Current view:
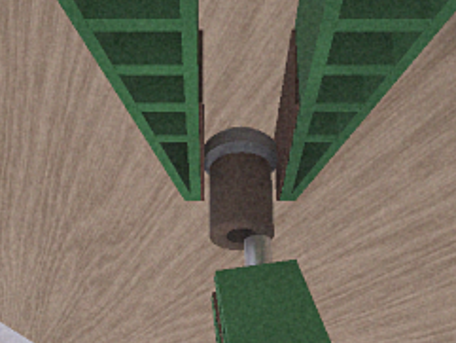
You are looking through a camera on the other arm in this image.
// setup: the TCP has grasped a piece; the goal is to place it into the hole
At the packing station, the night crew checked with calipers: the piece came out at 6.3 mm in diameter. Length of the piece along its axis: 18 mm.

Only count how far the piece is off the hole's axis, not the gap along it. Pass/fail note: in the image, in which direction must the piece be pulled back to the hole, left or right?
Left

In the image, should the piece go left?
Yes
